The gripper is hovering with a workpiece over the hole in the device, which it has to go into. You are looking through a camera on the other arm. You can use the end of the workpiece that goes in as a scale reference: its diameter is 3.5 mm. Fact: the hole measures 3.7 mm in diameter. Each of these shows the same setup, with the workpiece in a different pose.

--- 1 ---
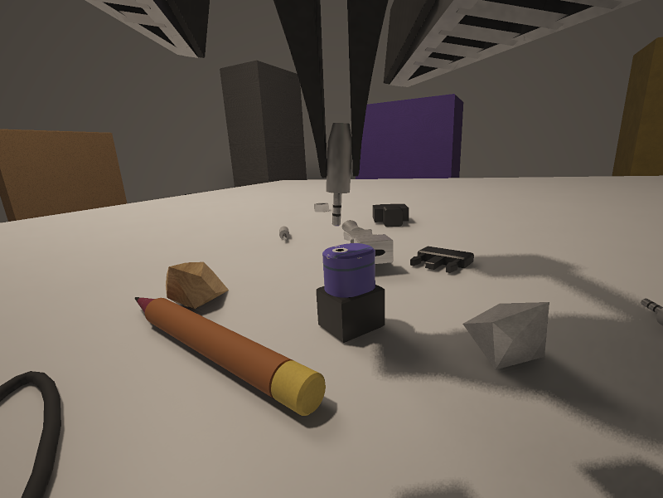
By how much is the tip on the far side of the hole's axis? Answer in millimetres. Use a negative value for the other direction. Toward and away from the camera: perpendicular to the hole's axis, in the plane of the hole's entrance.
-1

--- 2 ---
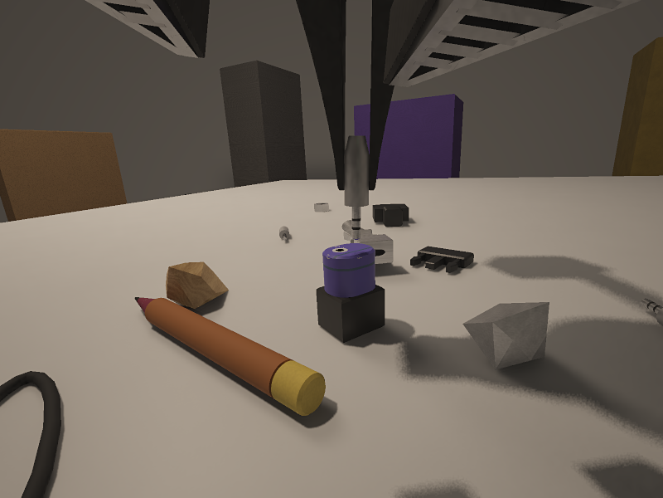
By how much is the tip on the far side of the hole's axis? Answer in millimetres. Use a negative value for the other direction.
-5

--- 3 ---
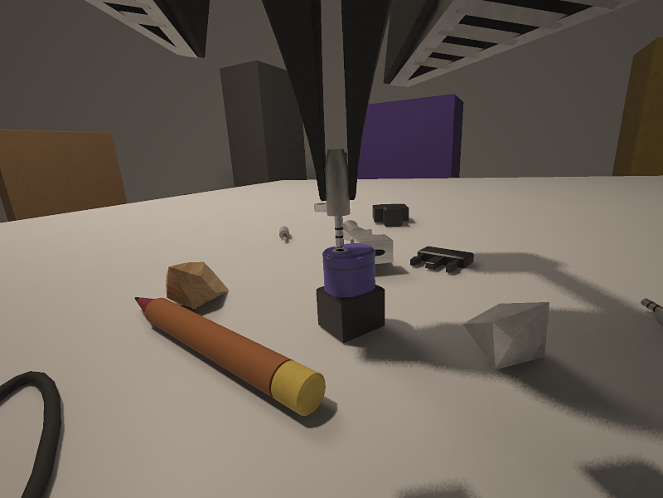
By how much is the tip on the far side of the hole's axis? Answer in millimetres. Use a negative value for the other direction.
0

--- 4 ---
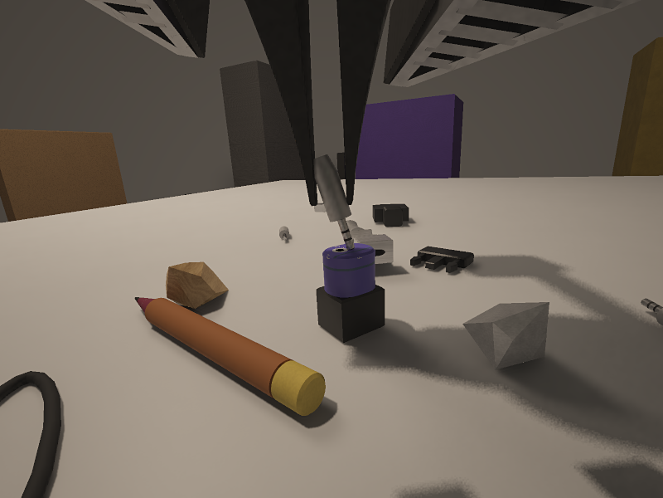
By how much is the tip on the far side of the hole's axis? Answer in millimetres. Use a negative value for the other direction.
-1

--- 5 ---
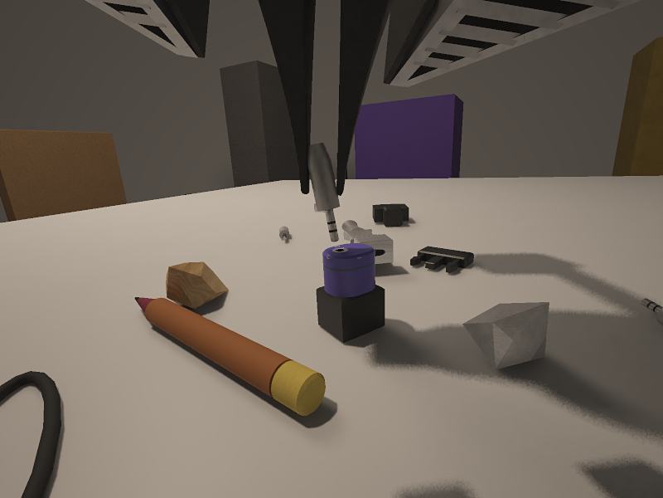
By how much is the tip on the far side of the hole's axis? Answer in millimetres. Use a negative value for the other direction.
0

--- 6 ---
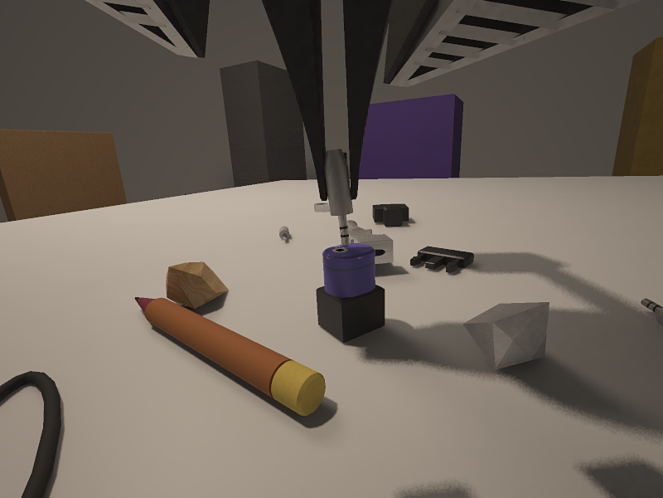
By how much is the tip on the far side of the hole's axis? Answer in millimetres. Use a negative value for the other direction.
+1

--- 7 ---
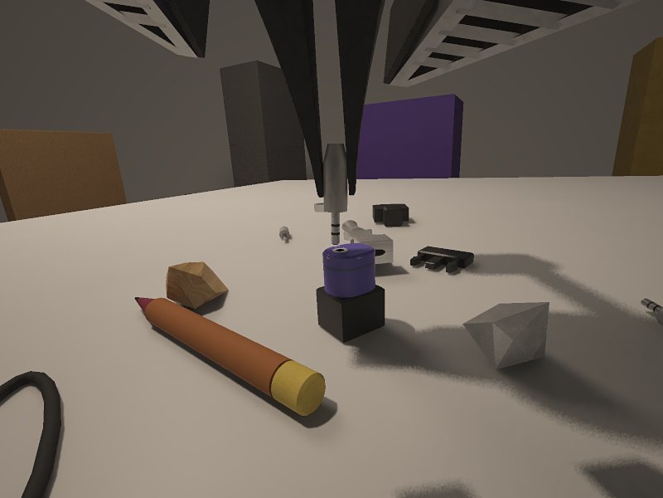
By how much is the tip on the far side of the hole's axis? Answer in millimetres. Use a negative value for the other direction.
-3

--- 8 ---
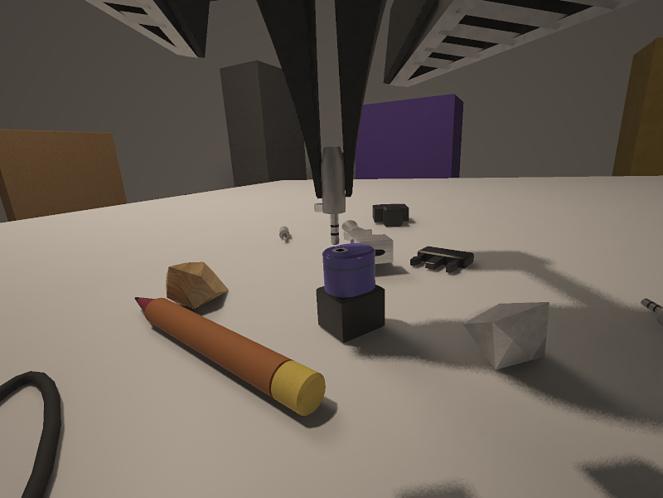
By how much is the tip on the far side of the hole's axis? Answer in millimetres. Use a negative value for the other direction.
+1
